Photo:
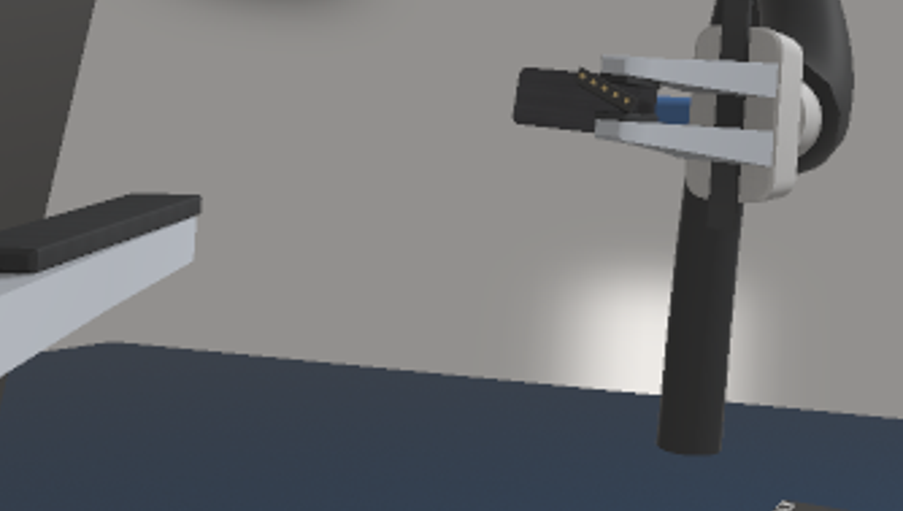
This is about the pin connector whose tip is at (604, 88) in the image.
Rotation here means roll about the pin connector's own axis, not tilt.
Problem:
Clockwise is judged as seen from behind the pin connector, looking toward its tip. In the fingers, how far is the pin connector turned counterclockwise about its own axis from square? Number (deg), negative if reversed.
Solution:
25
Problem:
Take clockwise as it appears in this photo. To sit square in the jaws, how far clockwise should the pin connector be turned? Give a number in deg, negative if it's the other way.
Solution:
-25
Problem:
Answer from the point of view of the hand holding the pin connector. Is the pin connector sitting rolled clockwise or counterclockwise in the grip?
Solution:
counterclockwise
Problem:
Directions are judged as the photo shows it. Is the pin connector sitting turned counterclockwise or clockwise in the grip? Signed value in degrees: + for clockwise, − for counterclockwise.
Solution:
25
